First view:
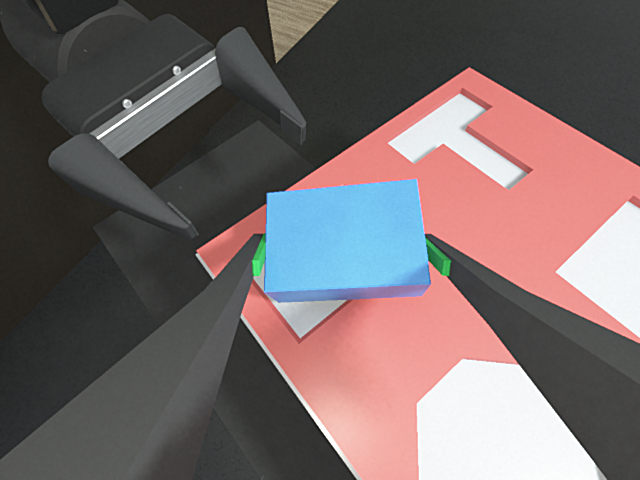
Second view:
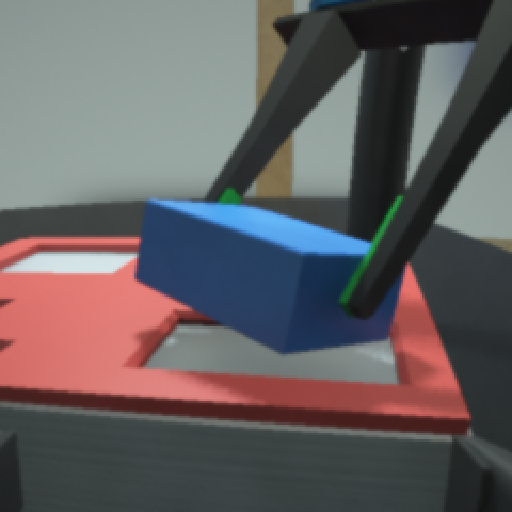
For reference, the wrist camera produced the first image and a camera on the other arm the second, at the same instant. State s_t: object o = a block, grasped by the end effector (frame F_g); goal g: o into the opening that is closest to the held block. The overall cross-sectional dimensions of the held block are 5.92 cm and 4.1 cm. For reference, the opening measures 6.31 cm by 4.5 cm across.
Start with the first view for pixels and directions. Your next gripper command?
Tilt the block's top 6° right and 8° to the far side, pivoting on its lower end. Twist it 39° counterclockwise, as seen from its top. Move the block 9.6 mm left and 2.1 mm to the far side. Then guide it straight in.

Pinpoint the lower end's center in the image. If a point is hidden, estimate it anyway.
(345, 253)

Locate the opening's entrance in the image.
(323, 254)

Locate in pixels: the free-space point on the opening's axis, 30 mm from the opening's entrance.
(322, 219)

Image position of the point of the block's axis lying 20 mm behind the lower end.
(342, 237)

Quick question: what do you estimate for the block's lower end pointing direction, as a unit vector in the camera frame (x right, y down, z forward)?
[0.17, 0.33, 0.93]

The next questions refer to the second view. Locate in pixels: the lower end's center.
(257, 309)

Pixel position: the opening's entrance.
(274, 341)

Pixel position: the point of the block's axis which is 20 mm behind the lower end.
(271, 237)

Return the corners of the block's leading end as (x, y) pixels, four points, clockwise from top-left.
(136, 281), (239, 278), (384, 341), (282, 355)

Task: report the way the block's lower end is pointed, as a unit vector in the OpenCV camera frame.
[-0.18, 0.91, 0.37]

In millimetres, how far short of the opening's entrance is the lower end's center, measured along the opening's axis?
6.1 mm

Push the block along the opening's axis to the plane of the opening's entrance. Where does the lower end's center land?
(256, 330)

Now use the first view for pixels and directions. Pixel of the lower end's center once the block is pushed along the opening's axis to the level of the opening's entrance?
(345, 259)

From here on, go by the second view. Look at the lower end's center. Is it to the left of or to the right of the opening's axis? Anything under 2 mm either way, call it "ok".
Left

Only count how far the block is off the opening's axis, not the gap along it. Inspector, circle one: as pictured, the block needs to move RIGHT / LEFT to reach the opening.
Right
